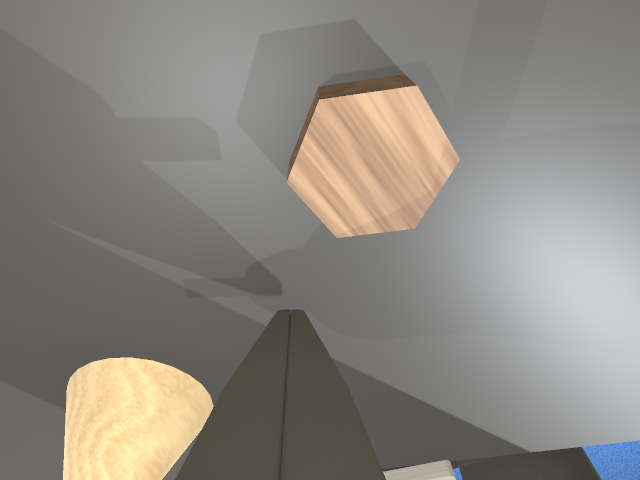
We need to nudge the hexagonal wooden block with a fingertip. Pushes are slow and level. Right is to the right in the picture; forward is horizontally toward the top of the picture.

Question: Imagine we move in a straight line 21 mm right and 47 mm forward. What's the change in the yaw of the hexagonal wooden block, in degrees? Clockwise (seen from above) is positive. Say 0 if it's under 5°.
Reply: 0

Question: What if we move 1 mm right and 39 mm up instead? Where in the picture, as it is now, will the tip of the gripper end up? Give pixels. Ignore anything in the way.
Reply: (290, 404)

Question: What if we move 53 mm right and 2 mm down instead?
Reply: (418, 309)
